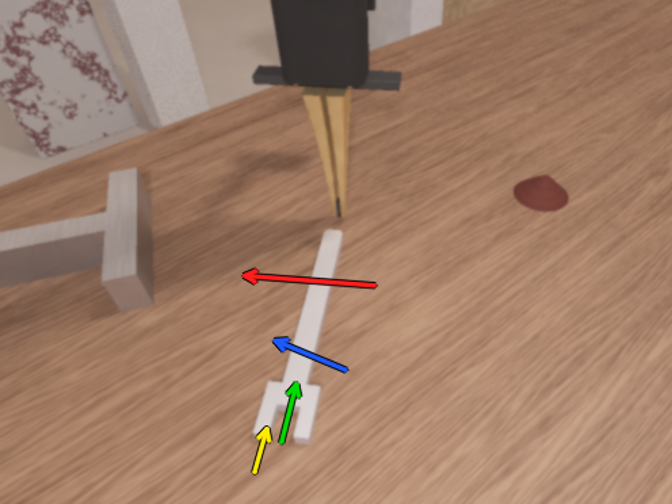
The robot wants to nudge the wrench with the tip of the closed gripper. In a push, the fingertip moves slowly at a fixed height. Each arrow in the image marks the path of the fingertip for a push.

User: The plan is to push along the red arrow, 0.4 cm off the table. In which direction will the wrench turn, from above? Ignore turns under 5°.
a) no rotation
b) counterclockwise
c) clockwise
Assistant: b
